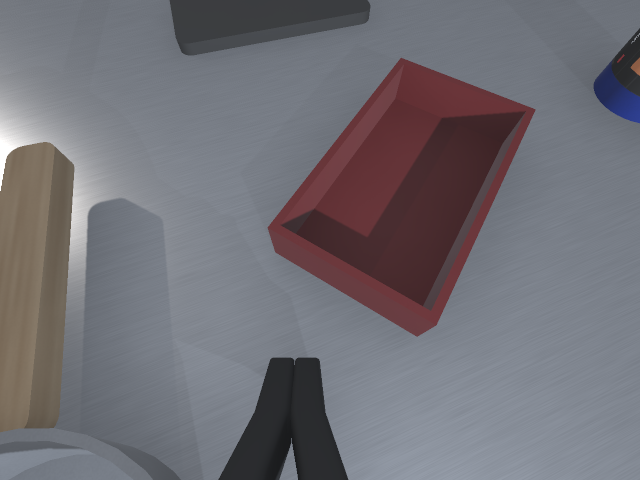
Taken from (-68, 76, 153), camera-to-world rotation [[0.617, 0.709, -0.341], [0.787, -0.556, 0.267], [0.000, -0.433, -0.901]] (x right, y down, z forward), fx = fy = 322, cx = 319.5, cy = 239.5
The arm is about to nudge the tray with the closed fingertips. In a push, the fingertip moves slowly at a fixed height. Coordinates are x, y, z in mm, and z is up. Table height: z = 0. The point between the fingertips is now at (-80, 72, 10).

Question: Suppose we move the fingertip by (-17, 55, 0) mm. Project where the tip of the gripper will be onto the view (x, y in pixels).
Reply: (369, 267)

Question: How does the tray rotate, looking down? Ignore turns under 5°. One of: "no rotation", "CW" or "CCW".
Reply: no rotation

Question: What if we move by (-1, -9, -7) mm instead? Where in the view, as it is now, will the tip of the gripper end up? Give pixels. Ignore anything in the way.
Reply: (278, 390)

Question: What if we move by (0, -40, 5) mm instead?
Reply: (205, 448)
